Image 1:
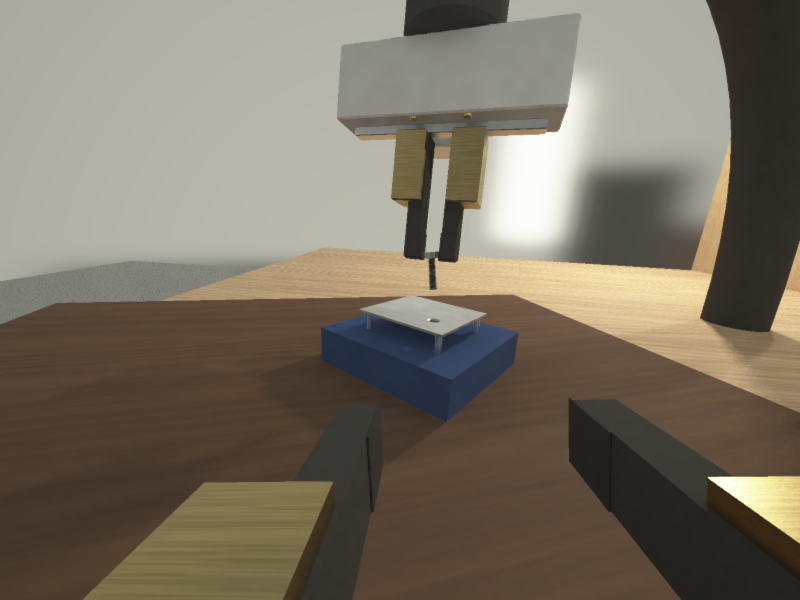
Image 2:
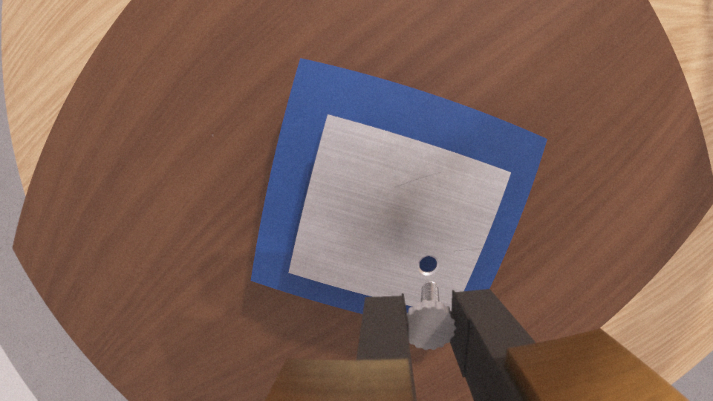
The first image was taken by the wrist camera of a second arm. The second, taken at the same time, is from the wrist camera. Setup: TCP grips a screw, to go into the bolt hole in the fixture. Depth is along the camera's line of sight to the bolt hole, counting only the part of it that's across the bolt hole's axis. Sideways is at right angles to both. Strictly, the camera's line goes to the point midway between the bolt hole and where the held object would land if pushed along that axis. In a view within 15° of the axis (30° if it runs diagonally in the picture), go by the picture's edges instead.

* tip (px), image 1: x=433, y=289
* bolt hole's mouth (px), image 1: x=433, y=320
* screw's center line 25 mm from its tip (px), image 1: x=431, y=253
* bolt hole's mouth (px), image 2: x=428, y=265
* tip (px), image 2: x=430, y=288
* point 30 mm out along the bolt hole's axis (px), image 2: x=442, y=304
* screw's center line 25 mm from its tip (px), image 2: x=429, y=327
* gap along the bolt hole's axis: 22 mm
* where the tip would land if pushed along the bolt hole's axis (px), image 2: x=421, y=262
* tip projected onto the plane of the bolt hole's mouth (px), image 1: x=430, y=319
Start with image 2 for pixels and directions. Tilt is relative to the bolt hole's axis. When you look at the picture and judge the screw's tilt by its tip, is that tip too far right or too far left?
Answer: The tip is too far right.
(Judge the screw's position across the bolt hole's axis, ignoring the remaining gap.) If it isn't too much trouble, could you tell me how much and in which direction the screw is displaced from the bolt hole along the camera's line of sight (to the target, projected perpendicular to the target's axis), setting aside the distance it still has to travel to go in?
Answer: 2 mm toward the camera
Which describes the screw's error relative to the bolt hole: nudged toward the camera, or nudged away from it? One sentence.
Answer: It's nudged toward the camera.
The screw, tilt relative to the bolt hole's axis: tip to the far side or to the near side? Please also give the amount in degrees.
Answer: far side, 7 degrees
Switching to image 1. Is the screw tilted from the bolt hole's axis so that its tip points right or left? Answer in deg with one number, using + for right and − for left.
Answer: 8
